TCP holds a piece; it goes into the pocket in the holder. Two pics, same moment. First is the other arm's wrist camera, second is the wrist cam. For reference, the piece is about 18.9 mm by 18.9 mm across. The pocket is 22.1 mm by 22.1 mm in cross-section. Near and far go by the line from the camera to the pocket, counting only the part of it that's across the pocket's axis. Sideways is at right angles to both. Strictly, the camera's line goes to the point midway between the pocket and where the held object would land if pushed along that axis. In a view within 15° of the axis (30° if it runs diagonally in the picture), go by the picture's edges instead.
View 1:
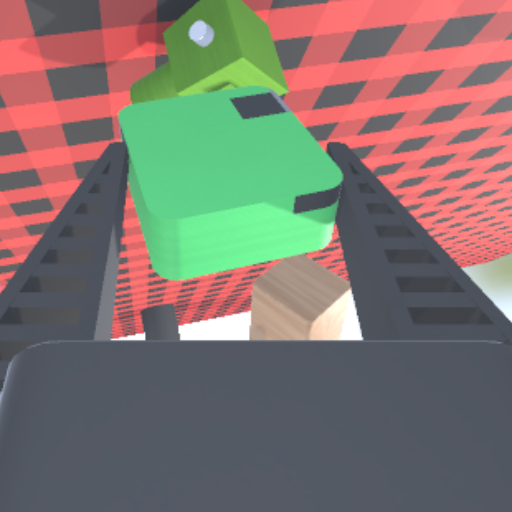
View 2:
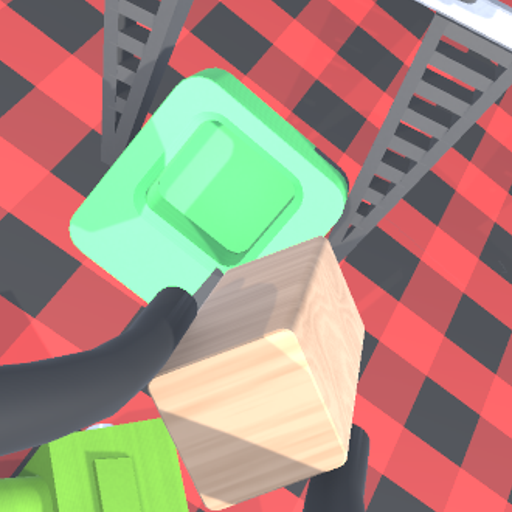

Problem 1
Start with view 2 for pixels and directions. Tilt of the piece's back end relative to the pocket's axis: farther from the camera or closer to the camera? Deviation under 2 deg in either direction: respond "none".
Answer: closer
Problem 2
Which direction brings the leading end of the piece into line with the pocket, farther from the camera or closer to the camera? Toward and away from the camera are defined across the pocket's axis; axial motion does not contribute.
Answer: closer
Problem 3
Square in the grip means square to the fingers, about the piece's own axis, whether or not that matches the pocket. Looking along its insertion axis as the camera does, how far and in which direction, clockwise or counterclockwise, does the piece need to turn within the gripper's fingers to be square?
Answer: It needs to turn 28.0° counterclockwise in the fingers.
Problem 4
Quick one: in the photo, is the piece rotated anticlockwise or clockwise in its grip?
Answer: It's rotated clockwise in its grip.
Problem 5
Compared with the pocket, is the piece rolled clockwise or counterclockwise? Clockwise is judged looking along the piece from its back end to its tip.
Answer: clockwise
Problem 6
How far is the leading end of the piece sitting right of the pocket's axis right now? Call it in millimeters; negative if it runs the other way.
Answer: 21.2
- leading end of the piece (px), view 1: (302, 283)
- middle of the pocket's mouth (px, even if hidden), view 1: (223, 213)
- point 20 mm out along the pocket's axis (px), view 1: (221, 274)
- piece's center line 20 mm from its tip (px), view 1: (294, 334)
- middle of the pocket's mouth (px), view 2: (218, 197)
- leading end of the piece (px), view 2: (295, 303)
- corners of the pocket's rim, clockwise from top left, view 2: (207, 114), (300, 192), (228, 275), (136, 201)
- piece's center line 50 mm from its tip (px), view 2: (253, 409)
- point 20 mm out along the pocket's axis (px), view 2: (196, 222)
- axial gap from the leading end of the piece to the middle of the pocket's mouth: 27.6 mm
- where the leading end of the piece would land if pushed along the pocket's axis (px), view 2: (312, 259)
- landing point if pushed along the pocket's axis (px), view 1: (315, 201)
